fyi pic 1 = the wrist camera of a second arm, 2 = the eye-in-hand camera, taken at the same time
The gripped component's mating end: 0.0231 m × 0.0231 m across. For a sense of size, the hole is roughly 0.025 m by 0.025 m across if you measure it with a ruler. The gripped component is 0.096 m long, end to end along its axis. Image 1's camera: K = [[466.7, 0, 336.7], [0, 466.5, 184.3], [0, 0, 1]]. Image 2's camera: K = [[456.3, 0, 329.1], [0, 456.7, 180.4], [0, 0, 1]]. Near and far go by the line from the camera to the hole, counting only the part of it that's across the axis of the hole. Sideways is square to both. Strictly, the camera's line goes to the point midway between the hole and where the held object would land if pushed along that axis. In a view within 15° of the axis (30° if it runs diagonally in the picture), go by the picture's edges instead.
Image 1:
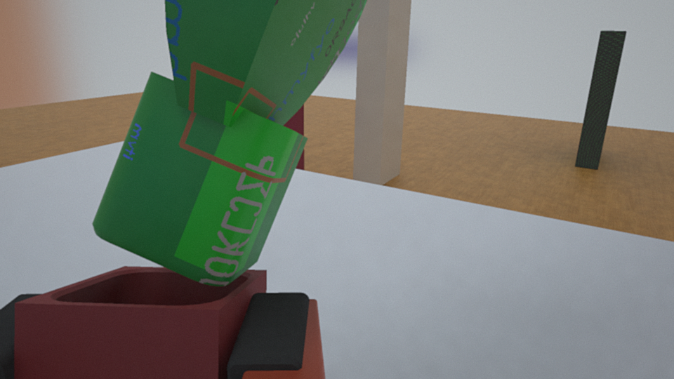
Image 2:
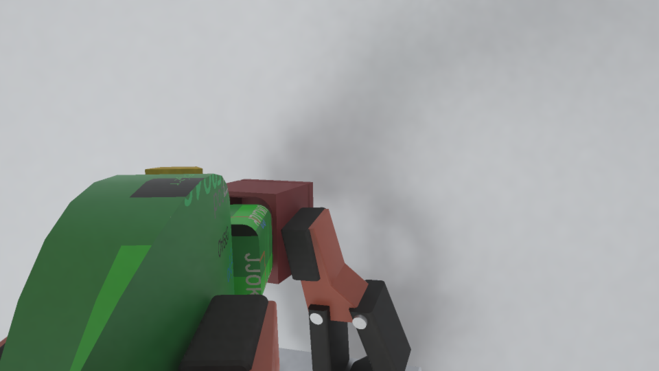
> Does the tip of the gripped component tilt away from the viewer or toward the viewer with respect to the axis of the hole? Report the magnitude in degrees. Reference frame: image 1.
Away, 10°

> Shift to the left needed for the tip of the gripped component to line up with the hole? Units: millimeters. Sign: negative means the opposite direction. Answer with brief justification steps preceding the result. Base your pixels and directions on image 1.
Tip at (181, 248), hole at (162, 283)
Gap along the axis ≈ 5.9 mm
Pushed straight in, it lands at (181, 283)
Its miss has a component of 18.7 px to the right
Scale that way ≈ 6.34 px/mm
Offset = 18.7 / 6.34 = 2.9 mm
=> 2.9

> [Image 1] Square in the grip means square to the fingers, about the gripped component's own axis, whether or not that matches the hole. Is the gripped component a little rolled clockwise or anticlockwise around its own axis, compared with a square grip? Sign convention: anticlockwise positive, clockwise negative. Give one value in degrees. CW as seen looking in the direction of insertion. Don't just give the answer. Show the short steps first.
Across its tip, its midline runs from (123, 223) to (240, 274)
Square in the fingers, that would run from (123, 223) to (240, 274)
So it's rolled about 0°
=> 0

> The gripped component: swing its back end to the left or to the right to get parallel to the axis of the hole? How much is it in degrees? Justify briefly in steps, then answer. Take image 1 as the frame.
Tip at (181, 248)
30 mm back along its center line: (248, 81)
If it were straight, that would be at (183, 69)
The difference has a component of 62.4 px to the right
At about 6.24 px/mm, that's 62.4 / 6.24 = 10.0 mm
Its back end leans asin(10.0 / 30) = 19° that way, so its tip points to the left
=> Left, 19°

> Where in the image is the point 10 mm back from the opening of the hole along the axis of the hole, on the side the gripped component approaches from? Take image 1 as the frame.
(163, 224)

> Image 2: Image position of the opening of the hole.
(237, 235)

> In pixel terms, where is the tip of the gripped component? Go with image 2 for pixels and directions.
(235, 240)

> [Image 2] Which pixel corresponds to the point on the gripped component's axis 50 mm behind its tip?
(184, 311)

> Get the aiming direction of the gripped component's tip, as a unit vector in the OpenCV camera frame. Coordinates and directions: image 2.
[0.00, -0.16, 0.99]

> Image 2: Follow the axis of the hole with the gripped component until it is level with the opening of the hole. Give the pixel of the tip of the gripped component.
(245, 235)
